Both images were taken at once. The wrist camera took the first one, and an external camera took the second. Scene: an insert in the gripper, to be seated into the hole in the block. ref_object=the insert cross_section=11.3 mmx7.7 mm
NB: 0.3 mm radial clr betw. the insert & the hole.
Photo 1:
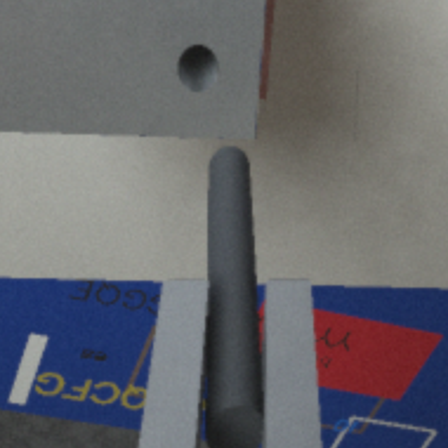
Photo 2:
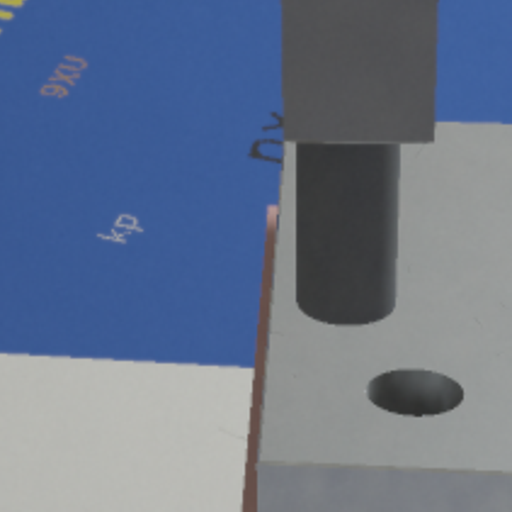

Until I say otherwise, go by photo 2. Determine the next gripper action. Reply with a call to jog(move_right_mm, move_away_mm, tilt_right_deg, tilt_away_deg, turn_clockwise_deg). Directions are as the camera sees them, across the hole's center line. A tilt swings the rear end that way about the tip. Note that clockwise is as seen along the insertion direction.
jog(8.3, 7.5, 0, 3, 1)
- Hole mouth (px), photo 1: (198, 68)
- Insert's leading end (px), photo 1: (229, 169)
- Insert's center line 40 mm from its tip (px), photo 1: (234, 371)
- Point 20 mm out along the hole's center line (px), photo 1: (189, 132)
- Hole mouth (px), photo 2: (414, 392)
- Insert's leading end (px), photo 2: (346, 301)
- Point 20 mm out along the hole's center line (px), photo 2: (419, 263)
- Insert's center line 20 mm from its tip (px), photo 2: (348, 166)
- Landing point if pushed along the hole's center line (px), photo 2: (344, 433)
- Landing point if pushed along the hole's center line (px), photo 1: (232, 102)

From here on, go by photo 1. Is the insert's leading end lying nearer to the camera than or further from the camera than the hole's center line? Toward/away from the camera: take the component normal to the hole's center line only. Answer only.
Further

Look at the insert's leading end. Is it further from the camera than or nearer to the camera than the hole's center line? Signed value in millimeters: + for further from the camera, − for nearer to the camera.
8
